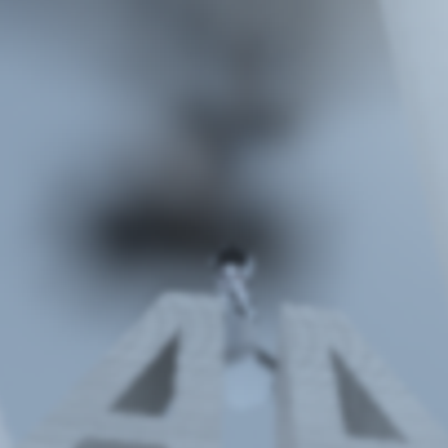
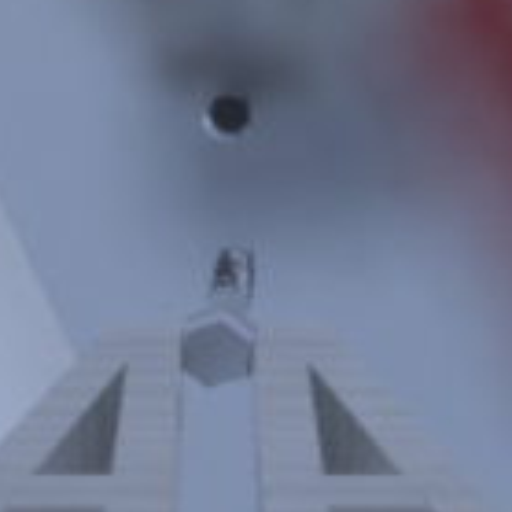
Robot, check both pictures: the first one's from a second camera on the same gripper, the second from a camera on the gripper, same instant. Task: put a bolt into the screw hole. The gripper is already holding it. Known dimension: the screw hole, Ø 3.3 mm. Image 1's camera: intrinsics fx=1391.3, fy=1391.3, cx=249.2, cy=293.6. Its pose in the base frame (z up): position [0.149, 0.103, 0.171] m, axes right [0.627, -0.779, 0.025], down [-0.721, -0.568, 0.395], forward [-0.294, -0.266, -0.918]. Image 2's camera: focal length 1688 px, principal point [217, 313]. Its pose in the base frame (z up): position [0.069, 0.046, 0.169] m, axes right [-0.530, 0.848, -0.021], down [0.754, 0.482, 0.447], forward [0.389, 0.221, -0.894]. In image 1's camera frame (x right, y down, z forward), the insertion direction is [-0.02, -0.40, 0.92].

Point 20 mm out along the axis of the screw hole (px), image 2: [225, 216]
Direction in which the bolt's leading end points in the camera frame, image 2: [0.09, -0.36, 0.93]
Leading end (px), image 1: [231, 280]
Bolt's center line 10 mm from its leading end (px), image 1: [239, 339]
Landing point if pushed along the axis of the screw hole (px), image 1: [229, 215]
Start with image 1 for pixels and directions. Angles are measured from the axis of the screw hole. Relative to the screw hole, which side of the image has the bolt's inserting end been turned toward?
Left
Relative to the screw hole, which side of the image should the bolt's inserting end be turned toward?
Right
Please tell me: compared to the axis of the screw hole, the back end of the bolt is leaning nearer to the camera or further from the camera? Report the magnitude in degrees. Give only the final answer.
Further, 6°
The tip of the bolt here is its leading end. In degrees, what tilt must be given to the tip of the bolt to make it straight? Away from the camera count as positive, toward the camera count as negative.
+6°
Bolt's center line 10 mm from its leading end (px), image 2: [225, 313]
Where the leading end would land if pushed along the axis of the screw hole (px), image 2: [239, 176]
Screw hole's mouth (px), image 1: [231, 263]
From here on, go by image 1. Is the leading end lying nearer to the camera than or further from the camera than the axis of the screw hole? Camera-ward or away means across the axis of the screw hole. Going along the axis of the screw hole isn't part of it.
Nearer
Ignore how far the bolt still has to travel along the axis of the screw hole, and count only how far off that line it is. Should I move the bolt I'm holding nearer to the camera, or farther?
I should move it farther.
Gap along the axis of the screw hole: 16.8 mm
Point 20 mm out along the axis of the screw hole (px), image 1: [234, 349]
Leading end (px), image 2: [237, 263]
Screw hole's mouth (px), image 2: [229, 117]
